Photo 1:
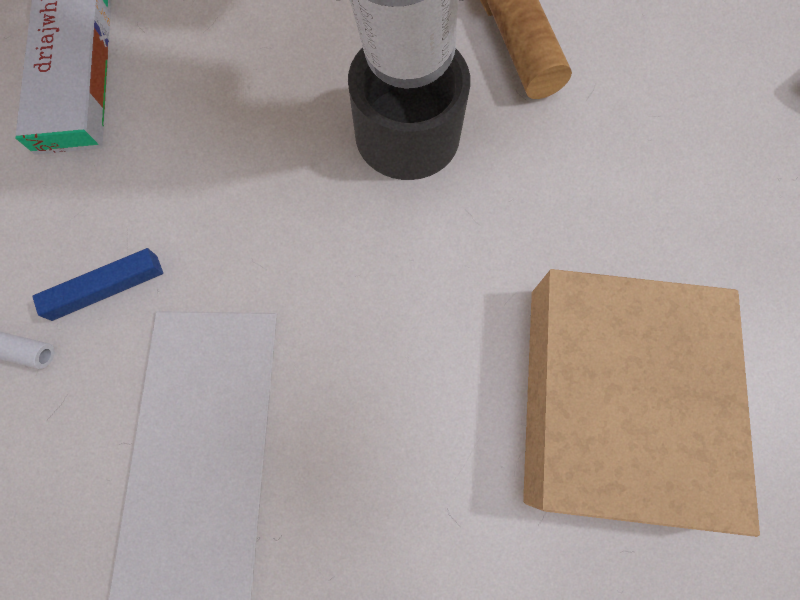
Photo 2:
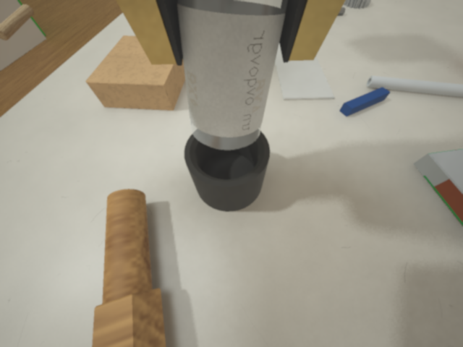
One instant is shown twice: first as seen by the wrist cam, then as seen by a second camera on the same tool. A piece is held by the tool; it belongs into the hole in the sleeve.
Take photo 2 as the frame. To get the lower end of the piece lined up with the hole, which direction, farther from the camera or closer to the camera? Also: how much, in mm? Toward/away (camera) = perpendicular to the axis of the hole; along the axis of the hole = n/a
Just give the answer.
Farther, 1 mm
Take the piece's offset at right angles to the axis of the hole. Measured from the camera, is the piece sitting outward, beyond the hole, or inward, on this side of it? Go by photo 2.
Inward
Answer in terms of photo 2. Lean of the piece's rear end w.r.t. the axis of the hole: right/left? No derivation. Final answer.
Right
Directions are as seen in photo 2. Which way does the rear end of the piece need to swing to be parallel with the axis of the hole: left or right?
Left
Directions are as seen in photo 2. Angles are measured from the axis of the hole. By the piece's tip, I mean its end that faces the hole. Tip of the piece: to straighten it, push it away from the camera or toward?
Away
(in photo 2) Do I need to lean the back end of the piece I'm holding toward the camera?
Yes.
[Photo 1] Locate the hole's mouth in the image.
(409, 78)
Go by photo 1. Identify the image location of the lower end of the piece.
(410, 48)
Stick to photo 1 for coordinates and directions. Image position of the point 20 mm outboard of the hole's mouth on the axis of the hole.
(410, 29)
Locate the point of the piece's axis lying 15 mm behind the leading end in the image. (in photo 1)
(406, 16)
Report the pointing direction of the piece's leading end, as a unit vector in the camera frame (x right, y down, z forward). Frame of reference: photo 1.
[0.08, 0.11, 0.99]
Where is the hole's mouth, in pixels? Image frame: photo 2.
(226, 148)
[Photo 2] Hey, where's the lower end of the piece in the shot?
(225, 131)
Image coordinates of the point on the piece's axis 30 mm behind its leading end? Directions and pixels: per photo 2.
(230, 43)
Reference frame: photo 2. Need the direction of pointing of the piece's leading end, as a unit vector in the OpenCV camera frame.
[-0.07, 0.68, 0.73]
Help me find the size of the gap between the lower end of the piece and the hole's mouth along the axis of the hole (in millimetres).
12 mm
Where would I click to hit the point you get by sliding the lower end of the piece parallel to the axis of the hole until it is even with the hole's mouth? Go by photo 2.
(226, 149)
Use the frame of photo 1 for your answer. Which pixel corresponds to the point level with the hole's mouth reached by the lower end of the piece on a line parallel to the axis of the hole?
(409, 76)
